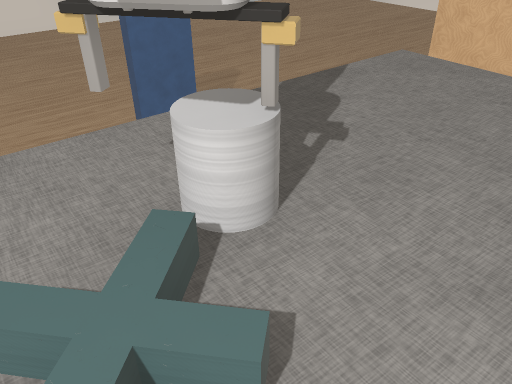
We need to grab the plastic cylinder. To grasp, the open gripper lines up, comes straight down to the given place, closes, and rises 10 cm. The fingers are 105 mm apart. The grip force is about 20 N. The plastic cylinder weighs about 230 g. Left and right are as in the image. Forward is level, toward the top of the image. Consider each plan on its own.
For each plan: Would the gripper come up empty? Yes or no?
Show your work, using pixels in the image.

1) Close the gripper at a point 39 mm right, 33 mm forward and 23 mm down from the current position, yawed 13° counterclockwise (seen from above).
Open fingertips: (172, 109) and (318, 108)
Their height above the table: 52 mm
Way in: clear.
Between the pads: nothing. They close 3 mm to the side of it.
Answer: Yes

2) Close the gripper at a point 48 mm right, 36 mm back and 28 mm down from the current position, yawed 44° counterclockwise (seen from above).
Open fingertips: (174, 187) and (329, 142)
Their height above the table: 47 mm
Way in: clear.
The fingers overlap it by 24 mm from their tips.
They meet a corner or a slope.
That's too steep for friction to hold.
Answer: Yes

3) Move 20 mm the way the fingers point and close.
Open fingertips: (111, 117) and (263, 132)
Their height above the table: 55 mm
Way in: a finger hits the plastic cylinder at (274, 114).
Answer: Yes

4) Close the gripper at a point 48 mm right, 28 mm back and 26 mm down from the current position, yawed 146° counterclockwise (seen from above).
Open fingertips: (207, 125) and (325, 186)
Their height above the table: 49 mm
Way in: a finger hits the plastic cylinder at (200, 91).
Answer: Yes

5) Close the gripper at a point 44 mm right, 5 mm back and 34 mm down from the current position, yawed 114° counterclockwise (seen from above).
Open fingertips: (241, 116) and (268, 188)
Their height above the table: 41 mm
Way in: clear.
The fingers overlap it by 29 mm from their tips.
Width at the pads: 62 mm
Once gripped, the pads press on it about 25° from head-on.
Weight: about 230 g
Center of mass: (228, 158), 17 mm horizontally from the middle of where it's gripped
The pads can hold that.
Answer: No
